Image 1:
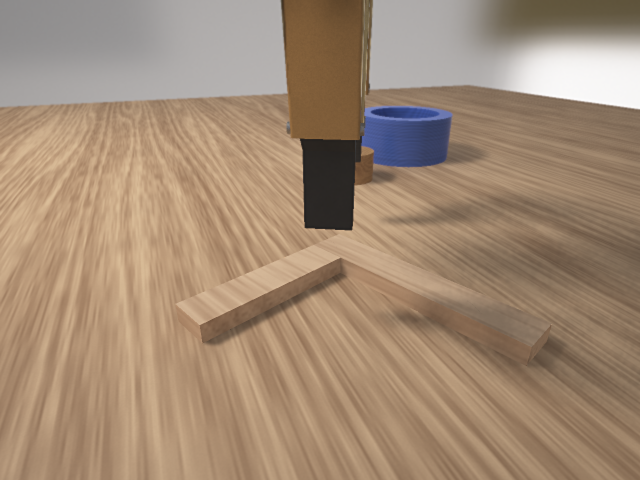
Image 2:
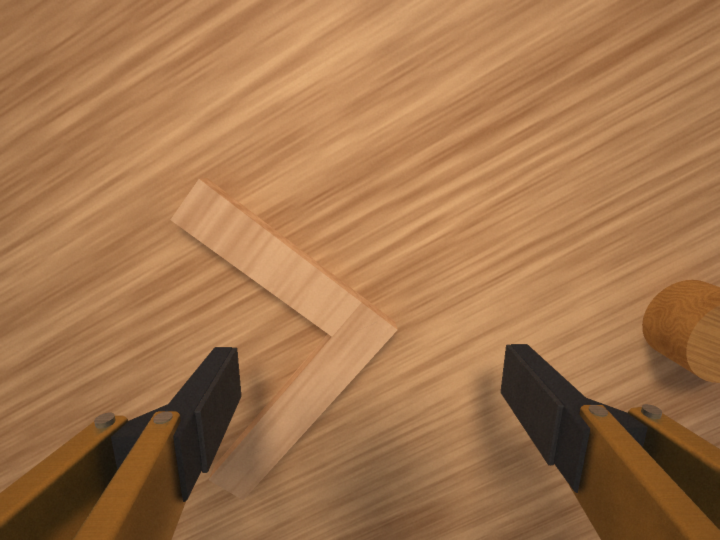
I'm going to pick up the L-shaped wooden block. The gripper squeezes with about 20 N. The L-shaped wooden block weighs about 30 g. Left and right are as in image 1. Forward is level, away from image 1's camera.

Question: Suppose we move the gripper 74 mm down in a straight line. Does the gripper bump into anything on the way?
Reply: Yes.
